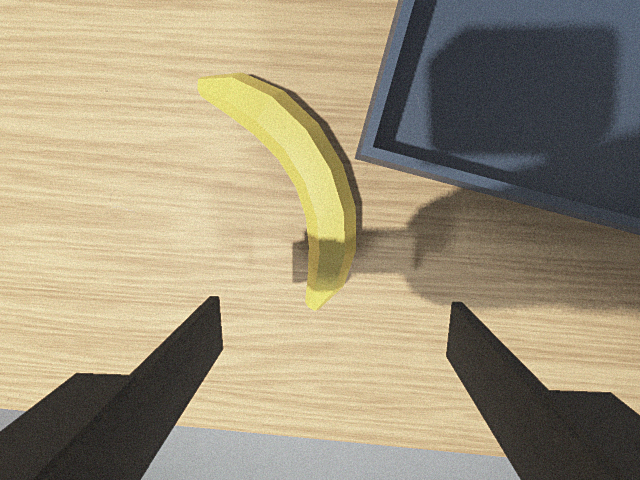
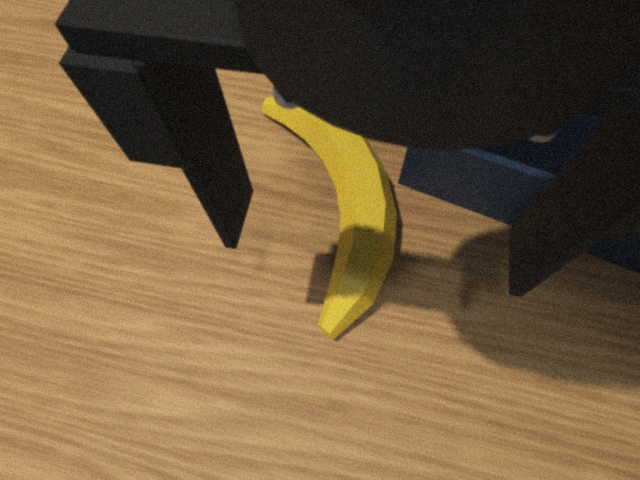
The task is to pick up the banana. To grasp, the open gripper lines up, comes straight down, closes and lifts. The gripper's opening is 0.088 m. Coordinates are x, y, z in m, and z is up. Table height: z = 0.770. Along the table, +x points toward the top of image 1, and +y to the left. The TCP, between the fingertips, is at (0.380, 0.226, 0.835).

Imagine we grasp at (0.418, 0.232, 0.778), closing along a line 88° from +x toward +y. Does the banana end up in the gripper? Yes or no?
Yes
